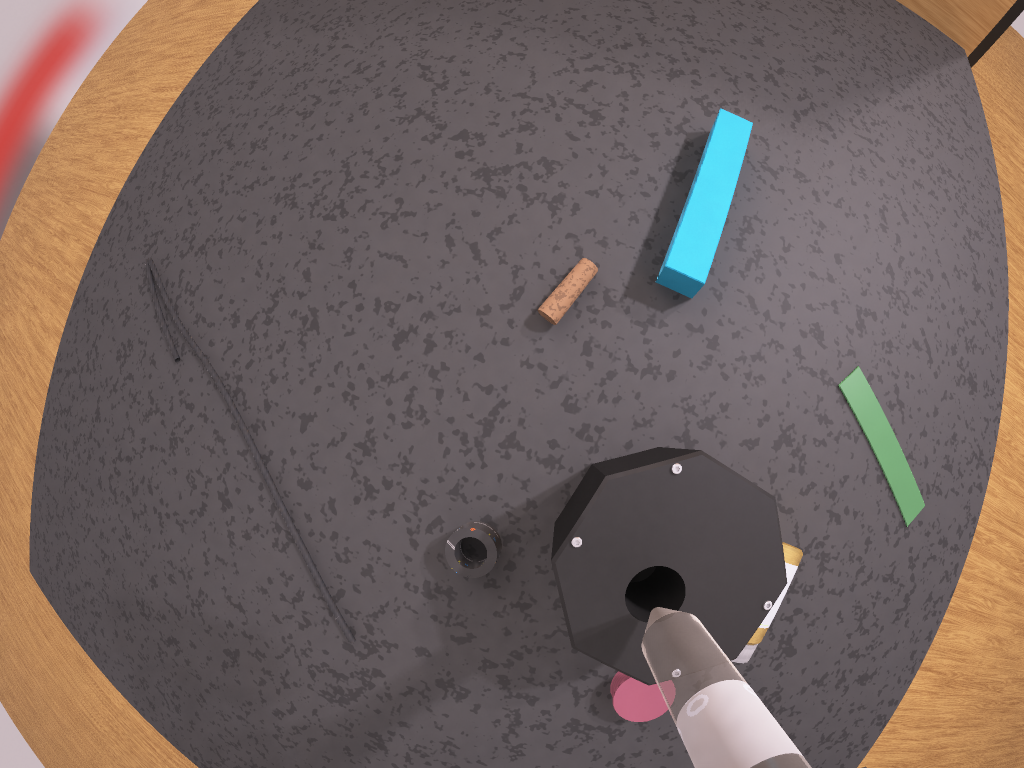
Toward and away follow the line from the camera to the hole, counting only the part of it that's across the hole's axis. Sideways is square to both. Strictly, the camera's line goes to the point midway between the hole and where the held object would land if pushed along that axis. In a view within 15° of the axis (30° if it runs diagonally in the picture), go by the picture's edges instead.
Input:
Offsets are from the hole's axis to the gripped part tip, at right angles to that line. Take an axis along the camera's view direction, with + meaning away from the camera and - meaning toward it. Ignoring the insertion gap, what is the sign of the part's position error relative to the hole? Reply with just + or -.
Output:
+

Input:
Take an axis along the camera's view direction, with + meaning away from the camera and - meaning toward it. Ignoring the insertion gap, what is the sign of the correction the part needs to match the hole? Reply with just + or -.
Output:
-

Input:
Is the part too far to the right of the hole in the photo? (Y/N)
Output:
N

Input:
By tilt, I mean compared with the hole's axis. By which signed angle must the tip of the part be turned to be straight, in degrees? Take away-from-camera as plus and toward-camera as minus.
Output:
+8°

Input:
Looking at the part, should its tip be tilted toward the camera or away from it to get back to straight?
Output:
away
